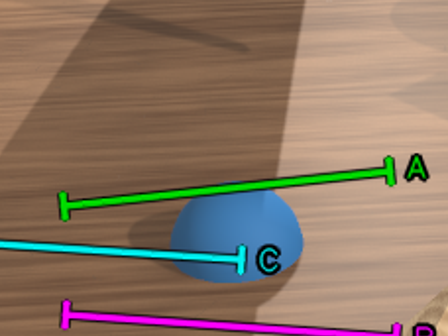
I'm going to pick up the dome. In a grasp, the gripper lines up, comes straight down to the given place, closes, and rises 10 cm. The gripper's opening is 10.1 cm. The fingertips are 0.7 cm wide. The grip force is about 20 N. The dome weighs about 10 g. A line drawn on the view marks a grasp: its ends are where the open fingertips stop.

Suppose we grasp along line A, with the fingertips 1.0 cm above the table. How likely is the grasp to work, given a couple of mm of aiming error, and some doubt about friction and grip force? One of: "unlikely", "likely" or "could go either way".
unlikely
